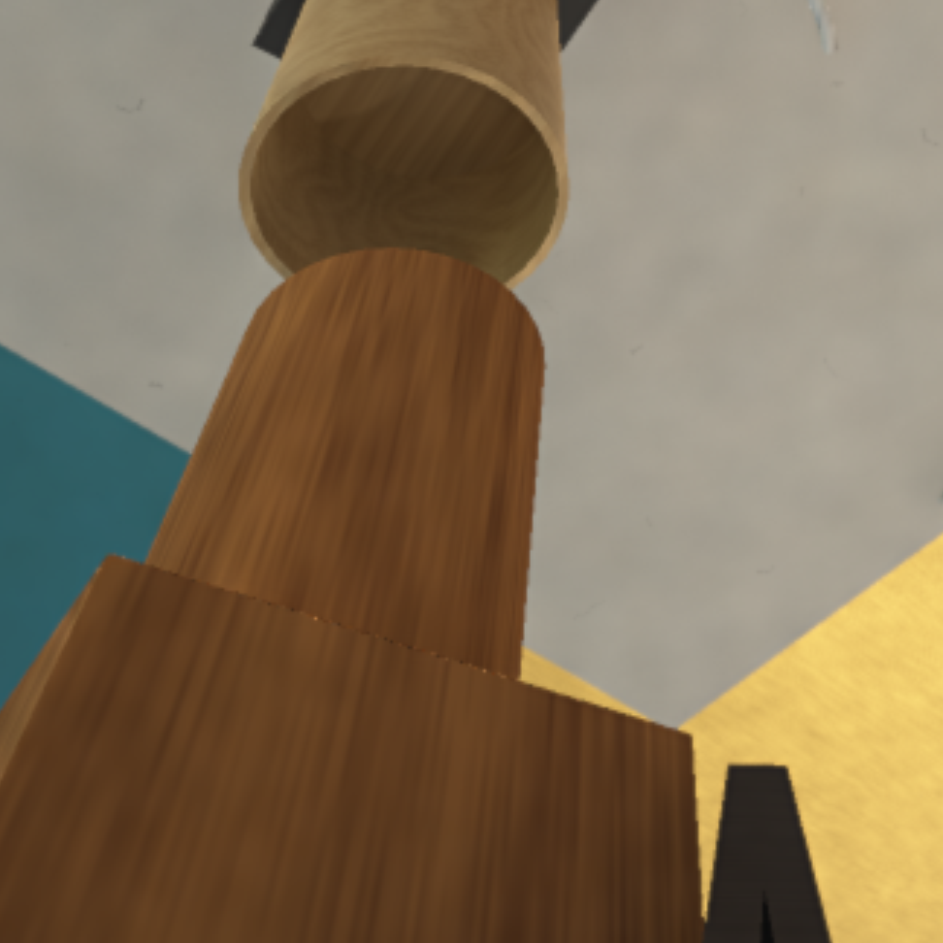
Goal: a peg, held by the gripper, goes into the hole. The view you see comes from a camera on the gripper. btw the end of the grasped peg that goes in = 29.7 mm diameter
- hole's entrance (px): (410, 195)
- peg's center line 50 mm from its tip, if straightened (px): (335, 819)
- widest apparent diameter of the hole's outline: 307 px
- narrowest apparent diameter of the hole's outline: 245 px
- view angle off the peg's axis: 40°
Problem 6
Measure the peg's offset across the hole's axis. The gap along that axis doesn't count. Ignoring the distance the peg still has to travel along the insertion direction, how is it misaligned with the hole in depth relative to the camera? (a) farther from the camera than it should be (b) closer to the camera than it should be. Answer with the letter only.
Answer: a
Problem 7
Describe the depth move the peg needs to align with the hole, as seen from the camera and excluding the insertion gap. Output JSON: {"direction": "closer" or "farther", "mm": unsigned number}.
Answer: {"direction": "closer", "mm": 4.4}
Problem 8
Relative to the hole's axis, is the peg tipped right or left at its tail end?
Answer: left
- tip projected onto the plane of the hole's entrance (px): (418, 226)
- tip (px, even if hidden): (400, 356)
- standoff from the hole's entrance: 2.51 cm
